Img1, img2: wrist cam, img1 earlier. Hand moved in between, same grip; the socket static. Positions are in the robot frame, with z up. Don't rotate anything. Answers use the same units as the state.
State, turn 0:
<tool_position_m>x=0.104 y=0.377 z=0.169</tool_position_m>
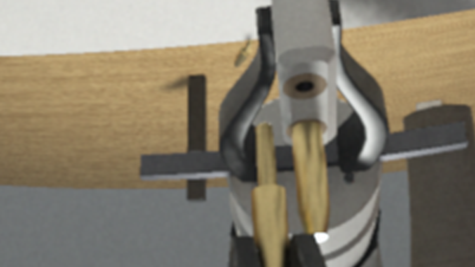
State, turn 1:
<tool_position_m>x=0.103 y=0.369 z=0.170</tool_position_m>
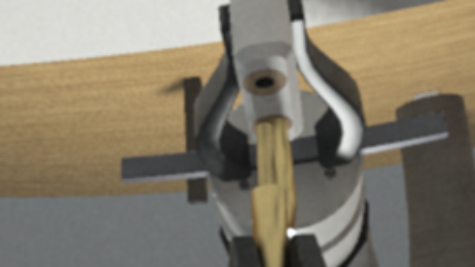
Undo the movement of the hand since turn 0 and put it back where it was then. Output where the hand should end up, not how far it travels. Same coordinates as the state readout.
x=0.104 y=0.377 z=0.169
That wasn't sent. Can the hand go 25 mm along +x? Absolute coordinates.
x=0.128 y=0.369 z=0.170
